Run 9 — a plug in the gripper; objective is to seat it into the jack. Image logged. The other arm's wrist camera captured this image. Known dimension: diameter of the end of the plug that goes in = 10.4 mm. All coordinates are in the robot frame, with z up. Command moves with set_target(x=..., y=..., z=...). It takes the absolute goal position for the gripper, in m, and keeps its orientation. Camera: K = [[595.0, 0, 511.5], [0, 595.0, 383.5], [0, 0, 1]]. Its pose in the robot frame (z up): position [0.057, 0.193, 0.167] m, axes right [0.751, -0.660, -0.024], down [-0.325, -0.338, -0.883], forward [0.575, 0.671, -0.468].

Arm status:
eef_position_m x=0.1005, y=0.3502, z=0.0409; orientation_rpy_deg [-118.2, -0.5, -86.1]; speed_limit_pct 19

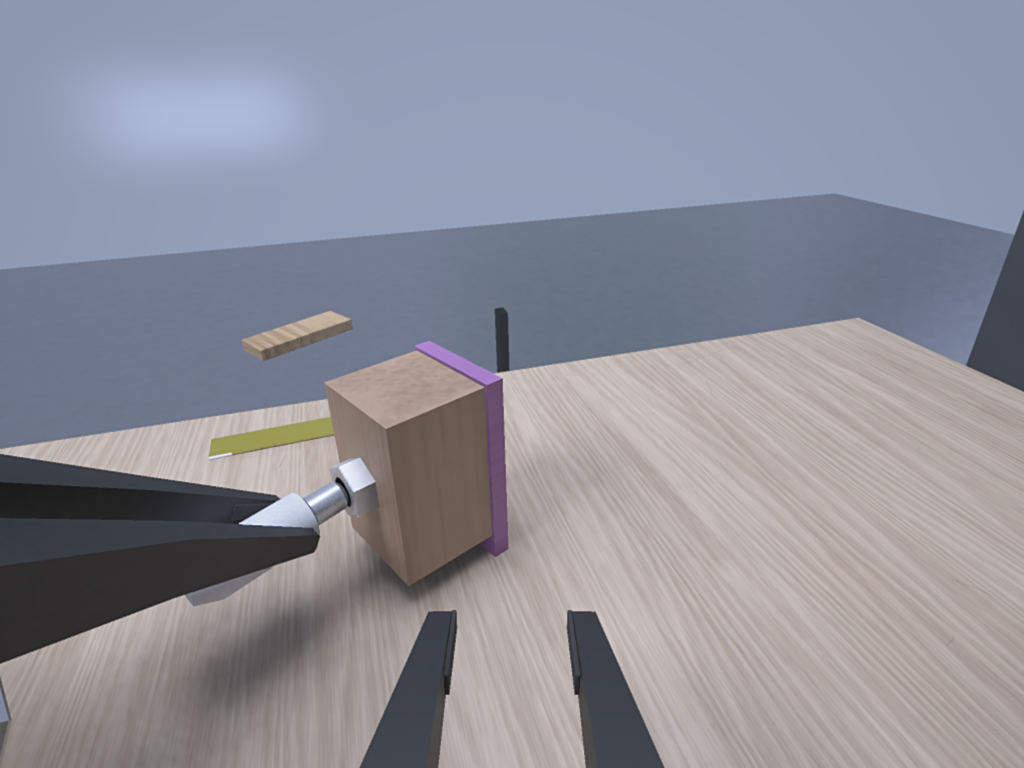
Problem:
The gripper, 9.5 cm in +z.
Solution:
set_target(x=0.1005, y=0.3502, z=0.1359)

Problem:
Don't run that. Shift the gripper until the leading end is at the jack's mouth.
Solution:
set_target(x=0.1011, y=0.3502, z=0.0409)
